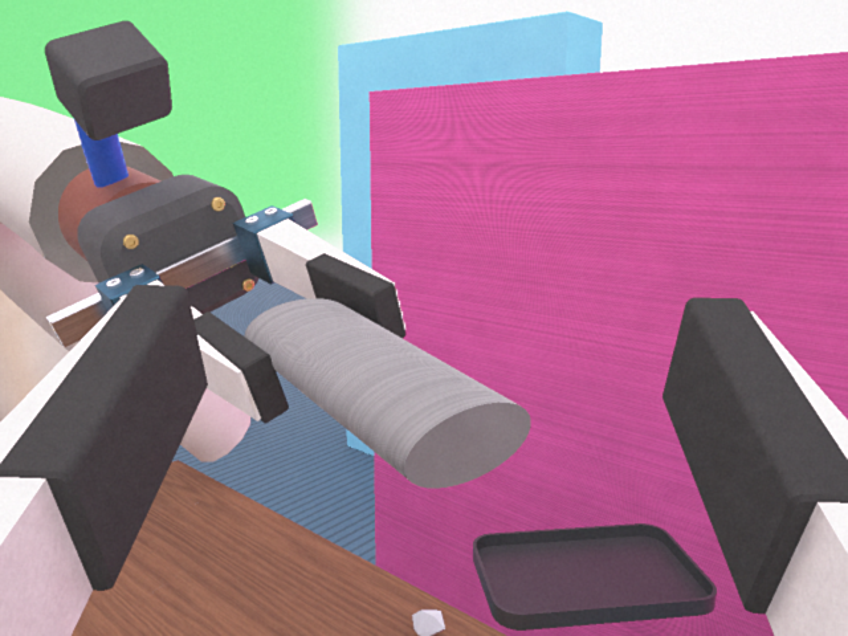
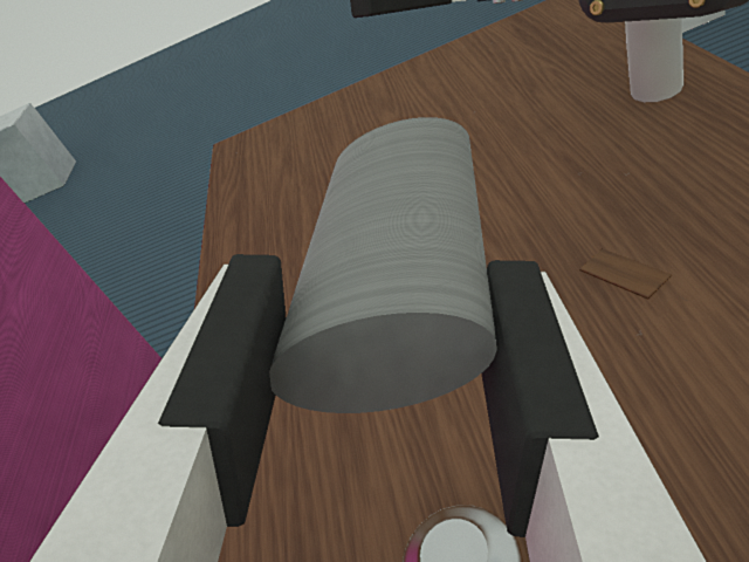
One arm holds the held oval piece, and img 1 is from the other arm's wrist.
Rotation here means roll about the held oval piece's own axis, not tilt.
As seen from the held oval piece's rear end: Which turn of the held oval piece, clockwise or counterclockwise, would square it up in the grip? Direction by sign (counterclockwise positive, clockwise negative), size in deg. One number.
-20.0
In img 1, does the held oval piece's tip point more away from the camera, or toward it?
Toward
